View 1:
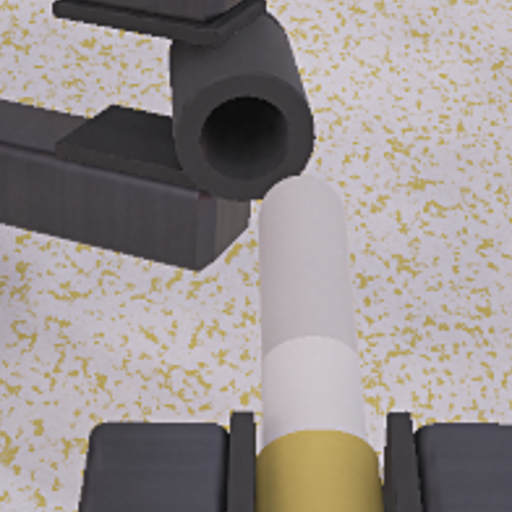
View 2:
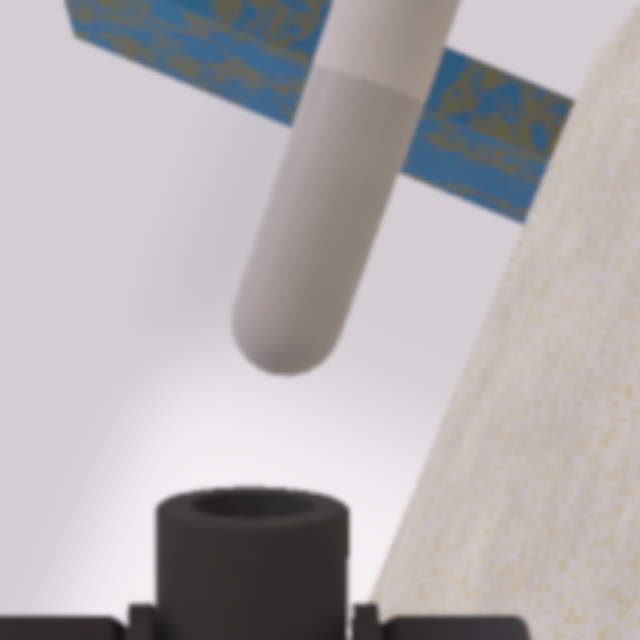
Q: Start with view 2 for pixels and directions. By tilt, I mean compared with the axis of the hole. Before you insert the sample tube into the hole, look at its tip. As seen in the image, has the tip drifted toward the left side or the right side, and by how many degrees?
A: The left side, 18.5 degrees
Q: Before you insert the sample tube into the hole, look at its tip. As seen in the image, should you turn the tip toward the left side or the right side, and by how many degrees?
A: The right side, 18.5 degrees
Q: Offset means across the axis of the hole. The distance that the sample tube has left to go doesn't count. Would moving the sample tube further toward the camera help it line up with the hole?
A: Yes
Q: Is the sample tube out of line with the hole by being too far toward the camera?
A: No
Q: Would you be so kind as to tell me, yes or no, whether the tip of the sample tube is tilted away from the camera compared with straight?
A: Yes
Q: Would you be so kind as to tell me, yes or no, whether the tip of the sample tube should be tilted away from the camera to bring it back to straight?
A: No
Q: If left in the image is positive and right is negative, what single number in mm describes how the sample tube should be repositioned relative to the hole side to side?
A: +1.3 mm
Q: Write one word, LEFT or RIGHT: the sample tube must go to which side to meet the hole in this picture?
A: LEFT
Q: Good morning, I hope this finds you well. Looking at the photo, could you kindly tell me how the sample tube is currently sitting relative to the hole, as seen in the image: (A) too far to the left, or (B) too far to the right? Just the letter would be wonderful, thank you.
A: B
